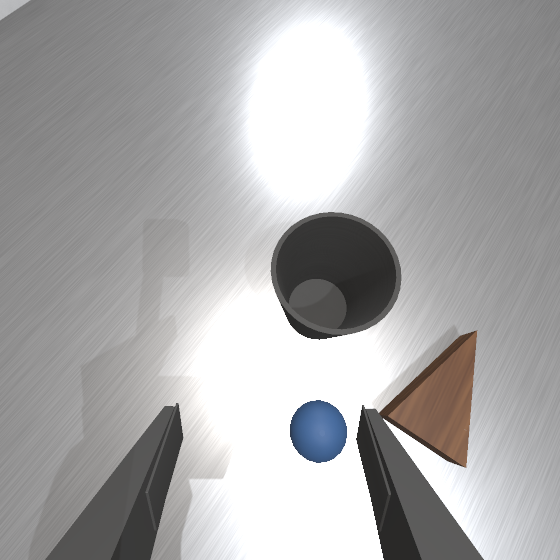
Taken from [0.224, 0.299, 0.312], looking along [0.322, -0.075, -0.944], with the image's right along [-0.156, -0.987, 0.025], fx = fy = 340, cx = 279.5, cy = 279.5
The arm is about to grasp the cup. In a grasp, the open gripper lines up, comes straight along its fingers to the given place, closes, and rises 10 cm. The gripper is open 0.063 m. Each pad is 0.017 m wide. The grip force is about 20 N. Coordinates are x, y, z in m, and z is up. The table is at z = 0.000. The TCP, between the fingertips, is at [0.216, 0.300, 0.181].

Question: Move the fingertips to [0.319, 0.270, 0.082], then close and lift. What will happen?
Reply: It's held firmly, and lifts cleanly.

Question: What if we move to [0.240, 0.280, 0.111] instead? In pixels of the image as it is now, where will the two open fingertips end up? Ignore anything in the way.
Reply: [243, 363] and [353, 364]

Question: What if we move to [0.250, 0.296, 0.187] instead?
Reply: [182, 323] and [351, 326]

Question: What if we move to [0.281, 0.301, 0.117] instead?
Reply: [200, 298] and [306, 300]

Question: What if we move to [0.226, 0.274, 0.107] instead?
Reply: [257, 387] and [367, 389]
